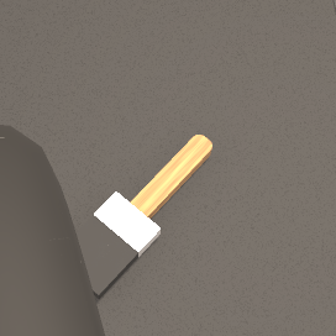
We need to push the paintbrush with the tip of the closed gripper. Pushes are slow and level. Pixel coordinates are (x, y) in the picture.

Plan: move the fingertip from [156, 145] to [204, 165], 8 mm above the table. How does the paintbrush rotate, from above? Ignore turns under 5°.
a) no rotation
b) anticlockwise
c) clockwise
c

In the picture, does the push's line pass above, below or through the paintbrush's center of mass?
Above it

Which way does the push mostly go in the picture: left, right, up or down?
right
